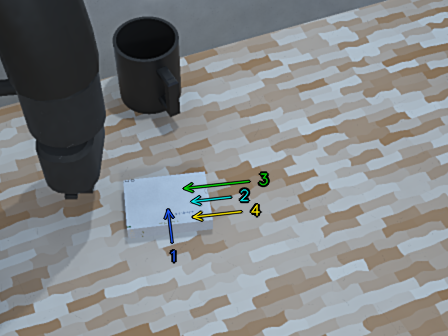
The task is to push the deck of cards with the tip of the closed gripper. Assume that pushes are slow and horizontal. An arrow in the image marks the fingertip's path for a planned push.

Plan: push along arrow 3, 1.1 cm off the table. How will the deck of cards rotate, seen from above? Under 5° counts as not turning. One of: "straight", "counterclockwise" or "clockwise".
counterclockwise
